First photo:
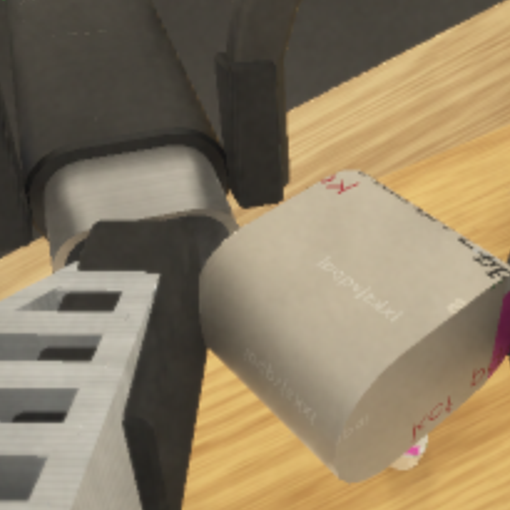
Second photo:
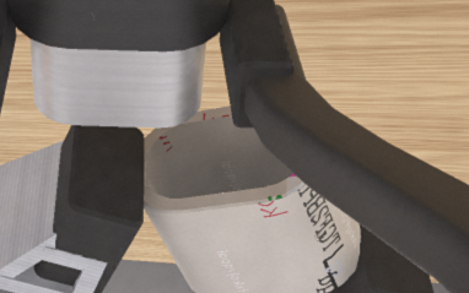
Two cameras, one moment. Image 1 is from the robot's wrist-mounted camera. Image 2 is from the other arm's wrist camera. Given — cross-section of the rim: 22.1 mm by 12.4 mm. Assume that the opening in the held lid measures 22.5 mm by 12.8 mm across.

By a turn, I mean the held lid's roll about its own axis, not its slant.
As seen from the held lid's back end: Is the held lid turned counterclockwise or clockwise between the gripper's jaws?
Counterclockwise
